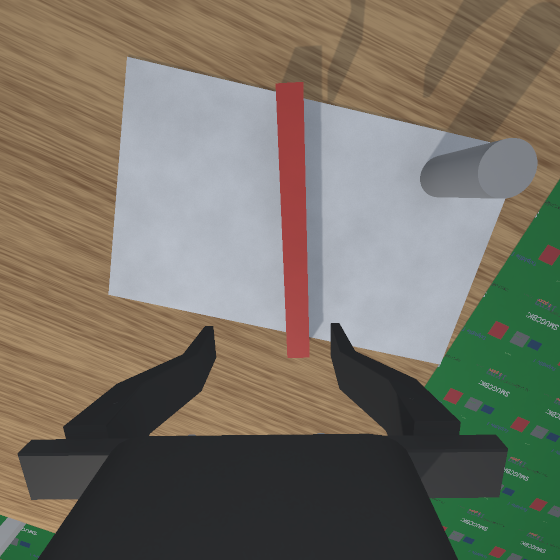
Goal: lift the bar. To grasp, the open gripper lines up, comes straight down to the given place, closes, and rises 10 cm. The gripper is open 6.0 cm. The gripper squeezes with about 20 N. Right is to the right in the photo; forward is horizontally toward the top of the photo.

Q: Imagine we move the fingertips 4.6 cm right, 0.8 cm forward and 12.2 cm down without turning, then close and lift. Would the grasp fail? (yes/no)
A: yes

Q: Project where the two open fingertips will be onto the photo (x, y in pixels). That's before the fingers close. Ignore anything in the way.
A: (297, 271) and (365, 269)

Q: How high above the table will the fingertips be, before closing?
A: 1.1 cm
